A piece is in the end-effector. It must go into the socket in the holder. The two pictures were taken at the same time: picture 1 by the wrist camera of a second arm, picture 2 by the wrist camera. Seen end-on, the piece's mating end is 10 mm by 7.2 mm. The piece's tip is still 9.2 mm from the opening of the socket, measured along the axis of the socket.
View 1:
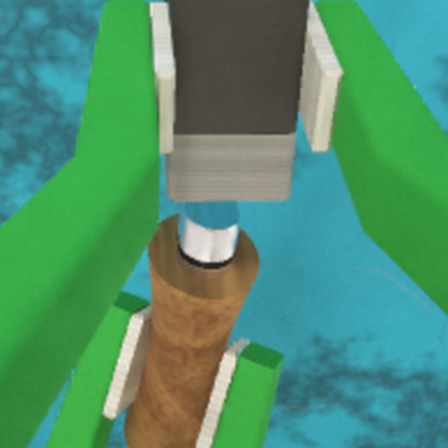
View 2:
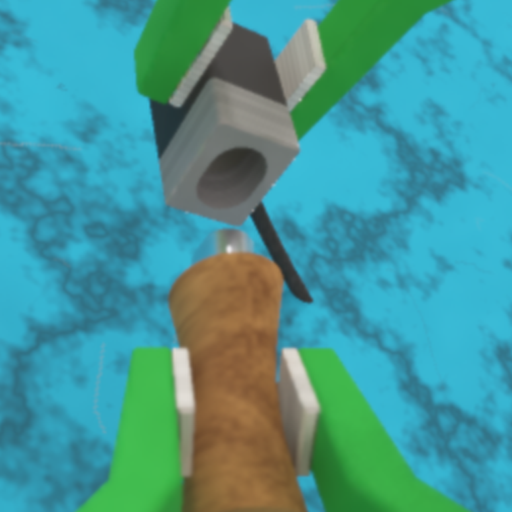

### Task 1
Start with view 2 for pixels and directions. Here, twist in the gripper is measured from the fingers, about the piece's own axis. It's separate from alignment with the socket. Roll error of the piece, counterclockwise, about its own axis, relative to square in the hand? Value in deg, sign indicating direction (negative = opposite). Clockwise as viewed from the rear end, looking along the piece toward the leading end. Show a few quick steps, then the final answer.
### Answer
Across its leading end, its midline runs from (200, 244) to (242, 259)
Square in the fingers, that would run from (197, 251) to (246, 252)
So it's rolled about 26° clockwise
=> -26

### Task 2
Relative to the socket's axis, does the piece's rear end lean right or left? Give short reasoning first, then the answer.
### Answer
Leading end at (221, 251)
30 mm back along its center line: (235, 445)
If it were straight, that would be at (260, 444)
The difference has a component of 24.3 px left
At about 8.44 px/mm, that's 24.3 / 8.44 = 2.9 mm
Its rear end leans asin(2.9 / 30) = 6° that way, so its leading end points right
=> left

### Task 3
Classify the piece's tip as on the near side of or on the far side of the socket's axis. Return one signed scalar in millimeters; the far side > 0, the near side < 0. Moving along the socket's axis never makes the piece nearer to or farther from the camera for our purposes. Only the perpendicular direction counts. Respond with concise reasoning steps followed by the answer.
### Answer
View 2: leading end at (221, 251), socket at (231, 179)
View 1: leading end at (211, 205), socket at (221, 163)
Let g be the gap along the axis, d the offset away from view 2's camera, and s the offset to the right in view 2
s ≈ -3.3 mm
In view 2 it looks 8.9 mm out along the axis: 0.71 g + 0.71 d + 0.02 s = 8.9
In view 1 it looks 5.3 mm out along the axis: 0.85 g - 0.44 d + 0.28 s = 5.3
Solving: g = 9.1 mm, d = 3.5 mm
=> 3.5
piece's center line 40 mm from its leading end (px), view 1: (173, 424)
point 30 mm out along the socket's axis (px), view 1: (210, 359)
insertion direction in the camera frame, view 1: [0.01, -0.89, -0.45]
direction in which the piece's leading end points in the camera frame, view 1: [0.10, -0.87, -0.48]
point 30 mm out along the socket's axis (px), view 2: (270, 359)
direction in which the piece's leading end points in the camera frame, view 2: [-0.02, -0.88, 0.48]
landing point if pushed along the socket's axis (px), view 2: (212, 203)
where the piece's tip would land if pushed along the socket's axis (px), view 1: (214, 142)

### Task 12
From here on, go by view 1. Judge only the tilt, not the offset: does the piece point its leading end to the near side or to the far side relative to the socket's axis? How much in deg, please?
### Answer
near side, 2 degrees

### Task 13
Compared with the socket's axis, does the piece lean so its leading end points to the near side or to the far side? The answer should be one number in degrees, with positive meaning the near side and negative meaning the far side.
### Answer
2

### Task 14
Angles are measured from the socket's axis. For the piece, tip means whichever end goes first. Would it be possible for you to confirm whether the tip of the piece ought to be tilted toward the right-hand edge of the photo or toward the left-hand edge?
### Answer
It ought to be tilted toward the left-hand edge.

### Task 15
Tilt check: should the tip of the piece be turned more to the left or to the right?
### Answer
left

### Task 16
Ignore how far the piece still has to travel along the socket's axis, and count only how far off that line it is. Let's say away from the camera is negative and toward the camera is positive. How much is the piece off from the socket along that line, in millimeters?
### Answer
-4.8 mm

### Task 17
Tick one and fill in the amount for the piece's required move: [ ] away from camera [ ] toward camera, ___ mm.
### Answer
Toward camera, 4.8 mm
